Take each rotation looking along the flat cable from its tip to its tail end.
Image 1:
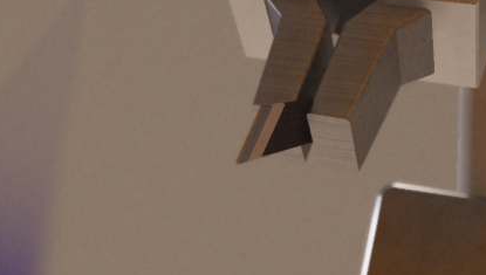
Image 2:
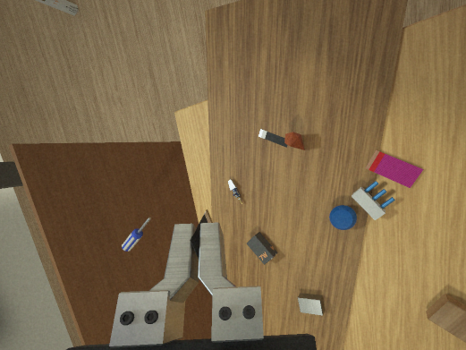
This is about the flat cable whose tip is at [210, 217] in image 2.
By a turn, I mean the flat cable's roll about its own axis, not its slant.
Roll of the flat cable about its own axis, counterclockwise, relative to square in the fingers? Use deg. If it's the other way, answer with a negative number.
-17.1
